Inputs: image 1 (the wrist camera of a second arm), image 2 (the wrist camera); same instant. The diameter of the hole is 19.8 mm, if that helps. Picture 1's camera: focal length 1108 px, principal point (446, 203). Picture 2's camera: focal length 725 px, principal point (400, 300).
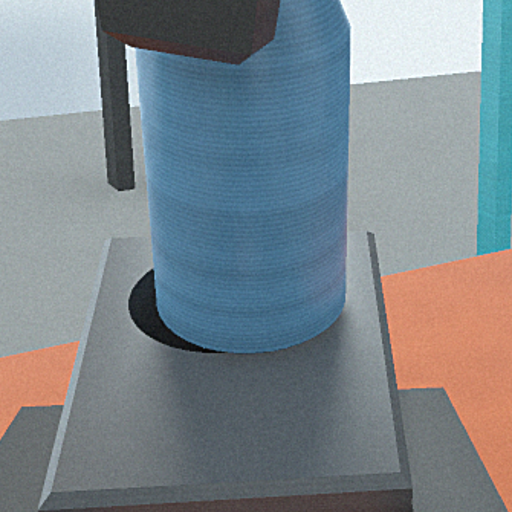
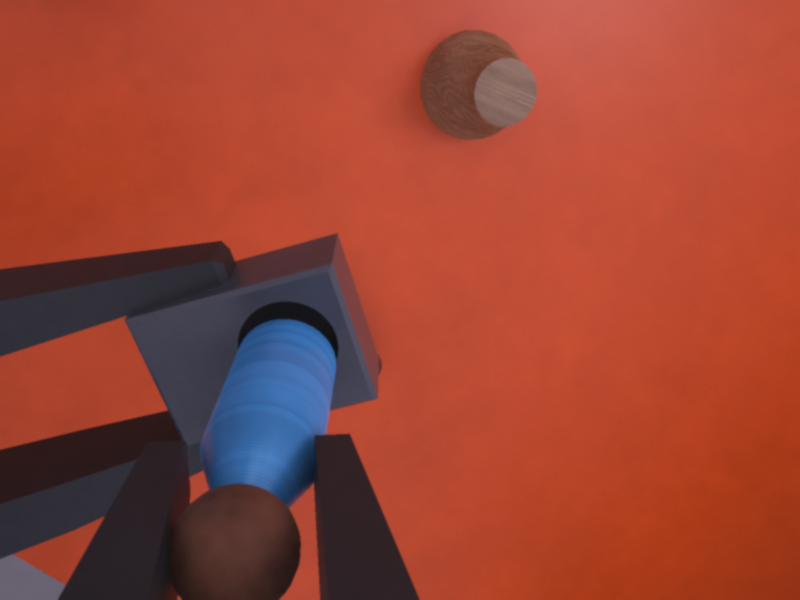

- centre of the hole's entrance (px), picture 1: (224, 295)
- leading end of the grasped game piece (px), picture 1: (252, 298)
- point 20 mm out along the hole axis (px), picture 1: (214, 125)
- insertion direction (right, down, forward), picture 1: [-0.05, 0.87, 0.49]
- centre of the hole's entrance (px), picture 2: (288, 347)
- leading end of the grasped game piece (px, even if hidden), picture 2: (287, 362)
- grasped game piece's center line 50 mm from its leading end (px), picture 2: (236, 545)
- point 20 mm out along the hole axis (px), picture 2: (274, 401)
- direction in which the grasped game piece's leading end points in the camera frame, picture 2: [0.00, -0.42, 0.91]
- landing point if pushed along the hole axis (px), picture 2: (287, 361)
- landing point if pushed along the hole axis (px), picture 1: (252, 301)

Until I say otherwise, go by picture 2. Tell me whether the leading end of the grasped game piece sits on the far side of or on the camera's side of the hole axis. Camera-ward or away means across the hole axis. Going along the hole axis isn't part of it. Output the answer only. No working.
far side

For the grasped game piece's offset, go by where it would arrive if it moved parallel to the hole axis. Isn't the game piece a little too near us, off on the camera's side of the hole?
No

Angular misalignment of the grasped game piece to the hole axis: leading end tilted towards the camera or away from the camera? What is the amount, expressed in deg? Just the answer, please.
towards, 1 degree
